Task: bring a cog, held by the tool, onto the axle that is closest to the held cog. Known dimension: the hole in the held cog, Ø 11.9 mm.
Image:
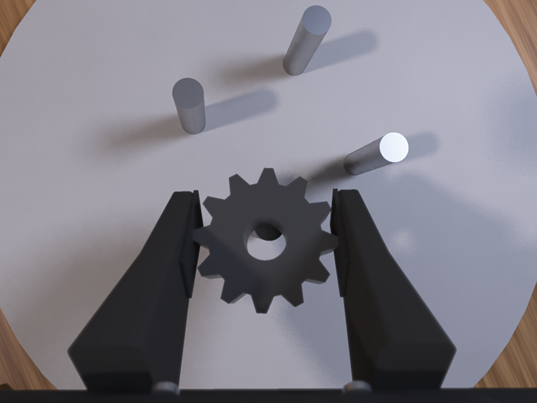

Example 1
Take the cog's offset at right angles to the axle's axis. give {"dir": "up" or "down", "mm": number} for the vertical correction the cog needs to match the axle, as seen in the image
{"dir": "up", "mm": 6.0}
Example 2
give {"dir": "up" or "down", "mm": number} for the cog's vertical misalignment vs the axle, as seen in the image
{"dir": "down", "mm": 6.0}
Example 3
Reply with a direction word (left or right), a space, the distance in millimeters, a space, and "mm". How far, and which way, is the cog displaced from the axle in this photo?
left 1.8 mm
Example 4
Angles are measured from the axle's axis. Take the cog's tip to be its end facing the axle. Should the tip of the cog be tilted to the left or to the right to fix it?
The tip should be tilted to the left.
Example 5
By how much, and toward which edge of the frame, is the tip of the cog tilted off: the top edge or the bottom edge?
9° toward the bottom edge
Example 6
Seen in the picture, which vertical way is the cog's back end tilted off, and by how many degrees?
Up, 9°
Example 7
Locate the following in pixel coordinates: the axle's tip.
(269, 225)
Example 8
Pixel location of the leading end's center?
(266, 245)
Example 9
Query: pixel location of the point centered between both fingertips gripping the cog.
(266, 207)
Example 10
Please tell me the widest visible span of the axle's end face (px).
31
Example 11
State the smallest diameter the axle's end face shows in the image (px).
31
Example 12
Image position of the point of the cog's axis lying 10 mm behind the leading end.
(265, 241)
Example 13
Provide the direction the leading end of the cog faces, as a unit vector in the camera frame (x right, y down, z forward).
[0.02, 0.21, 0.98]
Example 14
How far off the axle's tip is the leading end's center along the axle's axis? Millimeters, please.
Unclear from nearly end-on: probably 2 to 18 mm. A side view would help.
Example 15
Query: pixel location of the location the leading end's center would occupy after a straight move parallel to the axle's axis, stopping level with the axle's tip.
(263, 244)
